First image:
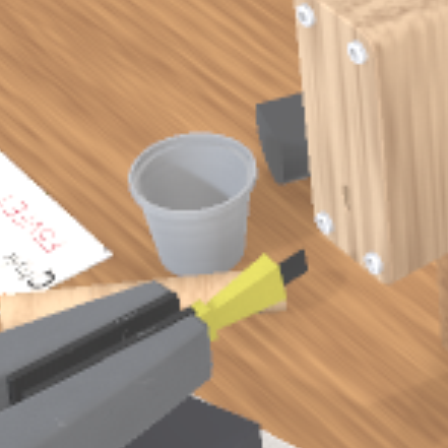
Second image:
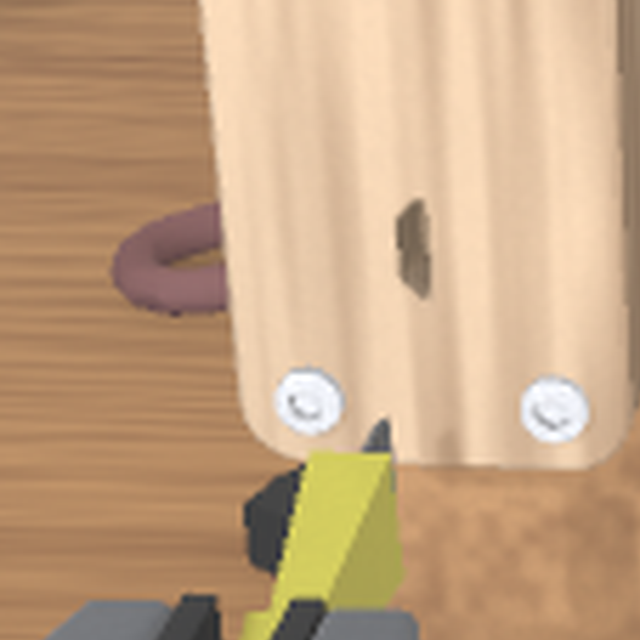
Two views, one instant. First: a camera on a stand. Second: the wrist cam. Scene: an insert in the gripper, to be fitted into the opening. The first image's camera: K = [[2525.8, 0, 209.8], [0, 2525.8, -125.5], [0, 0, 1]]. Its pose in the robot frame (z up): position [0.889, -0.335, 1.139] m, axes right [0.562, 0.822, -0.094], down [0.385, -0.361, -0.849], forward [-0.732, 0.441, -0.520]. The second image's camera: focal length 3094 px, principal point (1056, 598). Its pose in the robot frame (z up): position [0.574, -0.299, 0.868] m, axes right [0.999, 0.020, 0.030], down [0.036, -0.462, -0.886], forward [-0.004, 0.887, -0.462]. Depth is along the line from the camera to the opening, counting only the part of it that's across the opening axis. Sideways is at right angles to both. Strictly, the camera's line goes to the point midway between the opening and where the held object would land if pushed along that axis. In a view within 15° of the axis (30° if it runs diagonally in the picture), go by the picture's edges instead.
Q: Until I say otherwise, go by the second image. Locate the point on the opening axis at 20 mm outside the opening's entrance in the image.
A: (351, 359)
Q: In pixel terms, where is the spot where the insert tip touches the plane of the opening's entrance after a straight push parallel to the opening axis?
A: (418, 386)
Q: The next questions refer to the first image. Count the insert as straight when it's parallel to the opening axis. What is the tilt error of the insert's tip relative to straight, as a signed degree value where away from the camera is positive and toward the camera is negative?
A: -6°
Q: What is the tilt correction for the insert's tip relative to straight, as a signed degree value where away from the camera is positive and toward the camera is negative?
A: +6°
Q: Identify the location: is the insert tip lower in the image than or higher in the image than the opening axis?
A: Lower
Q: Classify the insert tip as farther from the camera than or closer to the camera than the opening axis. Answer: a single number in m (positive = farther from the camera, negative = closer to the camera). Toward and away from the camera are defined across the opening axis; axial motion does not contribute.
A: 0.0077
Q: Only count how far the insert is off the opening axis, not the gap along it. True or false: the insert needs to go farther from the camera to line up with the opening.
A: False
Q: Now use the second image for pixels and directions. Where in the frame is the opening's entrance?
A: (412, 251)
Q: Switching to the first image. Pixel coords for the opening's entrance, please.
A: (345, 198)
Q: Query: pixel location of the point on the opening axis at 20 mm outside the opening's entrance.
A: (272, 236)
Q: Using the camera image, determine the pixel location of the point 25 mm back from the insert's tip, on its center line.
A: (212, 316)
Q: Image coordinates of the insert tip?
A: (304, 258)
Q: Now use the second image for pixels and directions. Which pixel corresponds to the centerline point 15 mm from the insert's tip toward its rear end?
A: (332, 573)
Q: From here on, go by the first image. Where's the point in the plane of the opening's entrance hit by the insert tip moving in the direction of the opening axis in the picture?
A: (348, 234)
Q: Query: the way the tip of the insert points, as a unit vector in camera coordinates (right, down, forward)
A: [0.82, -0.45, 0.36]
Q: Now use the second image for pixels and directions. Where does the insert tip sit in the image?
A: (383, 454)
